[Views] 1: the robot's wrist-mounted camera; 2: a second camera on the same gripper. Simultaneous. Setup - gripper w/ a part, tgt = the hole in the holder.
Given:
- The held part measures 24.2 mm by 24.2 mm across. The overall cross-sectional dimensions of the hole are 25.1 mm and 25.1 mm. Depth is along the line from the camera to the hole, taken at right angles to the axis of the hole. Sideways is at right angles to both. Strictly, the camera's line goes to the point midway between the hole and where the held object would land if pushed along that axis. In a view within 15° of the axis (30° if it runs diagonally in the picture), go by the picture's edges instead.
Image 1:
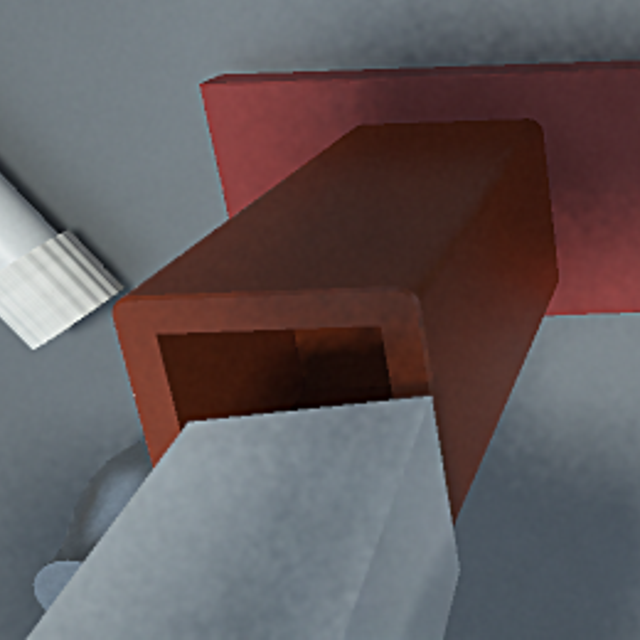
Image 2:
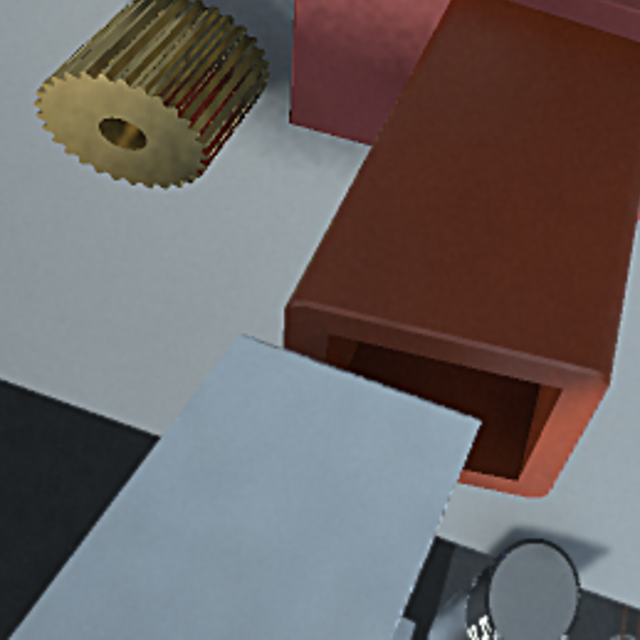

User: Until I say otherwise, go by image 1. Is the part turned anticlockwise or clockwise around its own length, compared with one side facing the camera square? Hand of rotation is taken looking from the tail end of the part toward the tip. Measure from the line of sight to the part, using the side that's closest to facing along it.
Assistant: anticlockwise
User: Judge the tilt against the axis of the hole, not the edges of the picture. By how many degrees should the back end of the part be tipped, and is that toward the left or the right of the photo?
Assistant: 7°, toward the left.
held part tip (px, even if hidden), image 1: (333, 497)
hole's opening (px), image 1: (288, 424)
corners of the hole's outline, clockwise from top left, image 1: (155, 334), (380, 325), (412, 509), (202, 517)
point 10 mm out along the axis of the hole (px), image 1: (235, 492)
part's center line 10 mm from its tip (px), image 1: (295, 579)
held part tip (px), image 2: (351, 434)
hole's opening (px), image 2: (432, 415)
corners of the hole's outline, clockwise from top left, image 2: (328, 333), (563, 389), (517, 481), (316, 438)
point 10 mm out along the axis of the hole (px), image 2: (401, 507)
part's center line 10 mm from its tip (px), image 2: (295, 534)
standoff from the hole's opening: 5.9 mm
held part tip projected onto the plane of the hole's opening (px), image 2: (372, 380)
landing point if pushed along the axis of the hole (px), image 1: (358, 457)
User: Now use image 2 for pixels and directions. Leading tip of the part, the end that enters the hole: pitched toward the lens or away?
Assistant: Away
